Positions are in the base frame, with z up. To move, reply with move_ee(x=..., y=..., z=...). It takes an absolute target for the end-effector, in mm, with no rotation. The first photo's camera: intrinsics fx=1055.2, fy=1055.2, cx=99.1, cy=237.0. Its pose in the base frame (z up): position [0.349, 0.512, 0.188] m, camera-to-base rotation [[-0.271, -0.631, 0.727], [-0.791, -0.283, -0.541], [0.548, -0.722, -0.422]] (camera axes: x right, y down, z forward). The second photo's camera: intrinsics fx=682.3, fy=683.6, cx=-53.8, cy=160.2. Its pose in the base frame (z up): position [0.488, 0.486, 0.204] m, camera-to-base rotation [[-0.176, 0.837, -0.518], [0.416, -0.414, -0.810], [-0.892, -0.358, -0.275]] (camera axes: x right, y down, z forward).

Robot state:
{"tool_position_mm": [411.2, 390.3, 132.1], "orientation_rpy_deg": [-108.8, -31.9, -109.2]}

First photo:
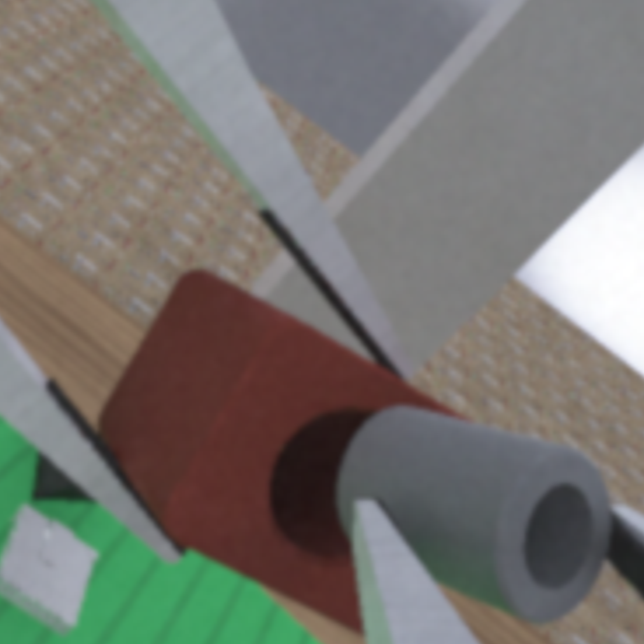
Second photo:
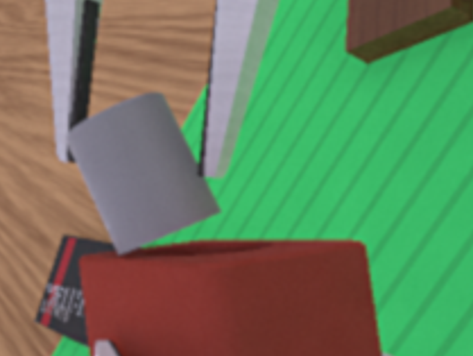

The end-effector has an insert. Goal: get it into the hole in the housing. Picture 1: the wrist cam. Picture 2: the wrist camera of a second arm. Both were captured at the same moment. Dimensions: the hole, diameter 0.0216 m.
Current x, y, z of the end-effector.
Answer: [411.2, 390.3, 132.1]
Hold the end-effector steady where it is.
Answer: move_ee(x=411.2, y=390.3, z=132.1)
